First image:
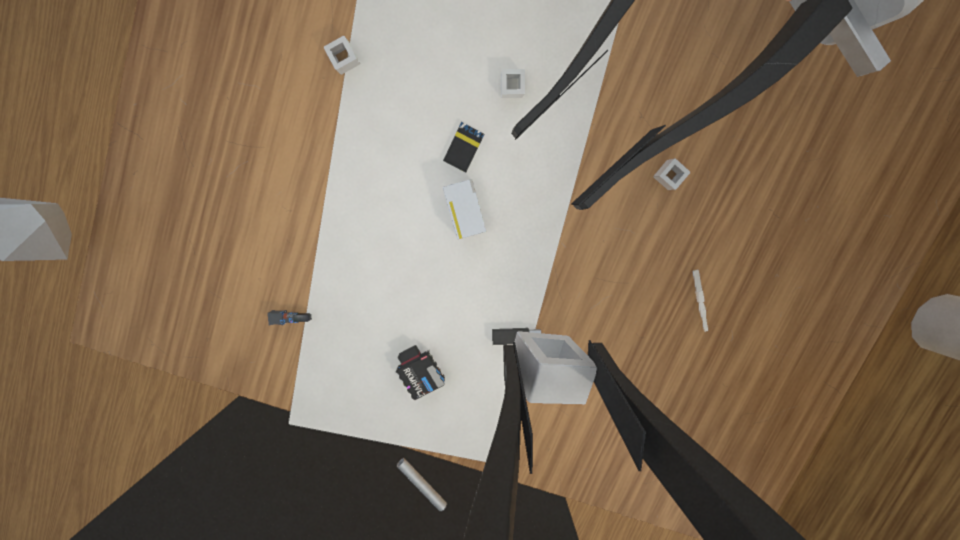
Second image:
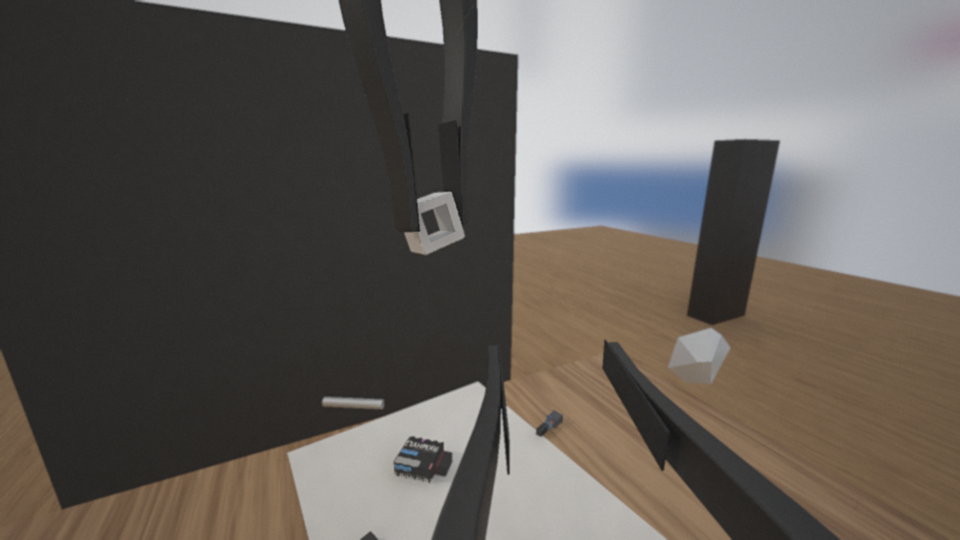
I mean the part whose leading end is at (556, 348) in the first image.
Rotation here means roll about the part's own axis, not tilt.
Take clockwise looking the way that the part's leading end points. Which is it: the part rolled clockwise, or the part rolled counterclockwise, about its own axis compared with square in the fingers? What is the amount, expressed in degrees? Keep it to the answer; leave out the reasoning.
Clockwise, 15°

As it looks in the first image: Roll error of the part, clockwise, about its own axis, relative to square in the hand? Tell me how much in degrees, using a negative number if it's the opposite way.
-15

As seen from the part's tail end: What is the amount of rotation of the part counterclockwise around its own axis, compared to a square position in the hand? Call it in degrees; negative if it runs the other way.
-15

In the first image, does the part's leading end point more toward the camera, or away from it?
Toward
